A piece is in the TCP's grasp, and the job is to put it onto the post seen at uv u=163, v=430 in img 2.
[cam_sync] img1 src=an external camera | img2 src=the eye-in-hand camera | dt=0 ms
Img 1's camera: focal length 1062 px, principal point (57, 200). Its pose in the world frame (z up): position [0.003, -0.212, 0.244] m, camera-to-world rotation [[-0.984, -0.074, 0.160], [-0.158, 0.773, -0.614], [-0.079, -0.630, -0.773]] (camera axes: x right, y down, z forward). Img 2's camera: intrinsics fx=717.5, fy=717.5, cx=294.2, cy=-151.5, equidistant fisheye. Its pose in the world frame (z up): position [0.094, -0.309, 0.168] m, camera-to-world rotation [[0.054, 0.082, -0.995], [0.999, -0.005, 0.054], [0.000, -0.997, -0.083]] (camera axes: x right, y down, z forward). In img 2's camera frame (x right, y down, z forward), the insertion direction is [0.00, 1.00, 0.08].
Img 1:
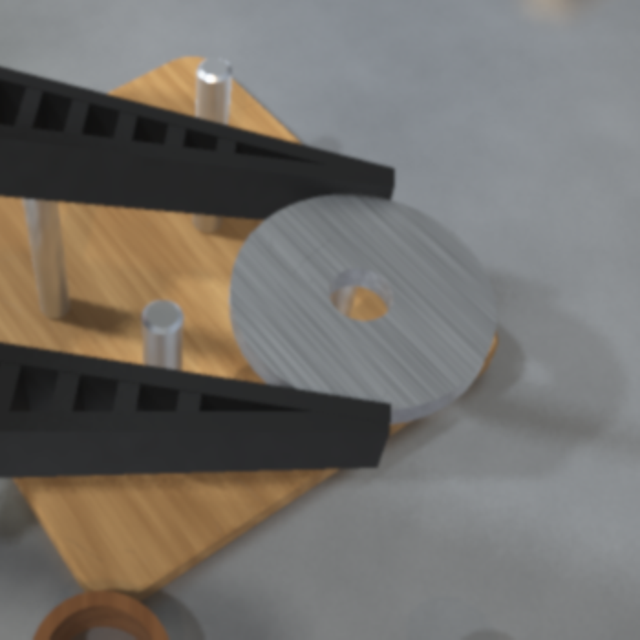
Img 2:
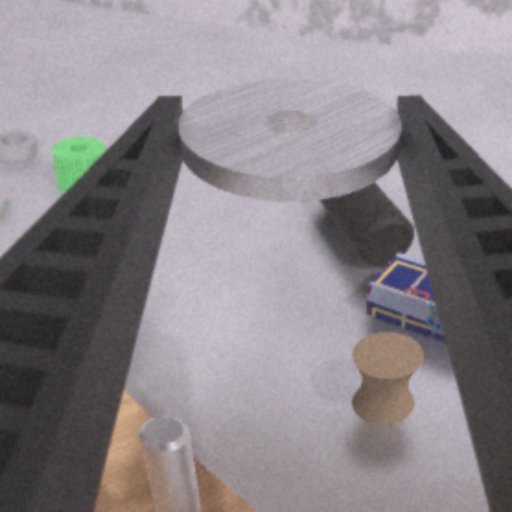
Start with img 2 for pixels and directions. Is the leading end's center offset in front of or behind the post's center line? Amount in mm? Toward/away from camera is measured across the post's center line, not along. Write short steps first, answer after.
Img 2: leading end at (290, 144), post at (163, 430)
Img 1: leading end at (356, 311), post at (162, 314)
Let g be the gap along the axis, d the offset away from img 2's camera, and s the offset to the right in img 2
s ≈ 23.7 mm
In img 2 it looks 45.3 mm out along the axis: 0.63 g + 0.77 d - 0.11 s = 45.3
In img 1 it looks 28.9 mm across the axis (right is positive): 1.0 d - 0.04 s = 28.9
Solving: g = 39.6 mm, d = 29.8 mm
So: 29.8 mm behind

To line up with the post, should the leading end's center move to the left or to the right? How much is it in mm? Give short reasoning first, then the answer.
Leading end at (290, 144), post at (163, 430)
Gap along the axis ≈ 39.6 mm
Pushed straight on, it lands at (290, 313)
Its miss has a component of 134.3 px to the right
Scale that way ≈ 5.66 px/mm
Offset = 134.3 / 5.66 = 23.7 mm
So: 23.7 mm left

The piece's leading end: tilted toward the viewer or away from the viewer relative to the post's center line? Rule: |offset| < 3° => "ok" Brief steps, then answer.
Leading end at (290, 144)
10 mm back along its center line: (289, 92)
If it were straight, that would be at (289, 92)
The difference has a component of 0.0 px toward the viewer
At about 2.48 px/mm, that's 0.0 / 2.48 = 0.0 mm
Its top leans asin(0.0 / 10) = 0° that way
So: ok
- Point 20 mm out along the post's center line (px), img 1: (162, 253)
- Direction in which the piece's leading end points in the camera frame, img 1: [0.08, 0.63, 0.77]
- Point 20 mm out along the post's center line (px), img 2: (150, 350)
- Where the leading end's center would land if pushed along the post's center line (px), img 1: (325, 433)
